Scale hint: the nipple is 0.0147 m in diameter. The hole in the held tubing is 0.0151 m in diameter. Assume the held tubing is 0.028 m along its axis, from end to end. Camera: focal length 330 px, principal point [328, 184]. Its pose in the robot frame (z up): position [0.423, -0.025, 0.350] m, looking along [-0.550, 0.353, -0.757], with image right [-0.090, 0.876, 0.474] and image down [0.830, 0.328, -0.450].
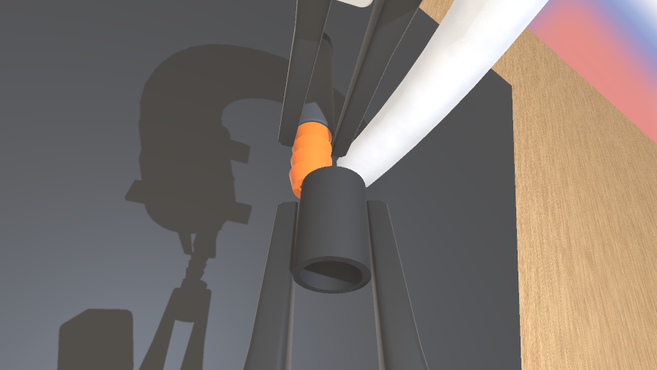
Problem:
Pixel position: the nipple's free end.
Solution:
[310, 189]
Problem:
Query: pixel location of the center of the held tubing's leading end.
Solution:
[333, 188]
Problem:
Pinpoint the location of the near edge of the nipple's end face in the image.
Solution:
[310, 177]
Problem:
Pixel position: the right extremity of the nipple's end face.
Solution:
[327, 190]
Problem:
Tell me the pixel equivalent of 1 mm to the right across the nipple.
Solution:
3.1
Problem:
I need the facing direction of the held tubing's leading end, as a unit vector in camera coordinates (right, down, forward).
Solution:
[0.03, -0.74, 0.67]
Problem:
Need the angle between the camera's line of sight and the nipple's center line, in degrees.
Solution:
47
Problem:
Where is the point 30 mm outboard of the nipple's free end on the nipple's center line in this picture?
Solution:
[306, 273]
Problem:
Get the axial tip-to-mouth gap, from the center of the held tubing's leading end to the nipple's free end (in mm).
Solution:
6
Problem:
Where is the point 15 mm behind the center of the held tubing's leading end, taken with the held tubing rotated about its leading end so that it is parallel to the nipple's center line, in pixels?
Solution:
[334, 229]
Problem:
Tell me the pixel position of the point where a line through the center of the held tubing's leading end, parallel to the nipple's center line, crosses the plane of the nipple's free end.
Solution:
[333, 174]
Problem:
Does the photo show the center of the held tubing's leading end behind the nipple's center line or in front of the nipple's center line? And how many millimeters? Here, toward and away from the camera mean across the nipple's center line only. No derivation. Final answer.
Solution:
7 mm in front
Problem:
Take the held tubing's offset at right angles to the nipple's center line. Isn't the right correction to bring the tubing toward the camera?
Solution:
No
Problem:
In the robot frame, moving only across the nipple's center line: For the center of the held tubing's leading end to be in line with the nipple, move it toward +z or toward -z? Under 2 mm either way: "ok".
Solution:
-z
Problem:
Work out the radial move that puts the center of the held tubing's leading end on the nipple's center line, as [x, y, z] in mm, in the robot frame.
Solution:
[2.0, -3.0, -9.6]
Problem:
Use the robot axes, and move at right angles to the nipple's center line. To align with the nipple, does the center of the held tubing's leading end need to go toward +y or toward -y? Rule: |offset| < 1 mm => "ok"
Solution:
-y
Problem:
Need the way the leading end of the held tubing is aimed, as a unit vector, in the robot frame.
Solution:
[-0.99, 0.02, -0.16]
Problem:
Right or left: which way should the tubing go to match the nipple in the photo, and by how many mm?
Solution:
Left, 7 mm
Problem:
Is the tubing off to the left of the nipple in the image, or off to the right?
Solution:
It's off to the right.
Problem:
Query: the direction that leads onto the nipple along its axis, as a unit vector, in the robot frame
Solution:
[-0.98, 0.00, -0.20]
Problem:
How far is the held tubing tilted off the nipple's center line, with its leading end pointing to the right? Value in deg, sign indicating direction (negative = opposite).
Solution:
2
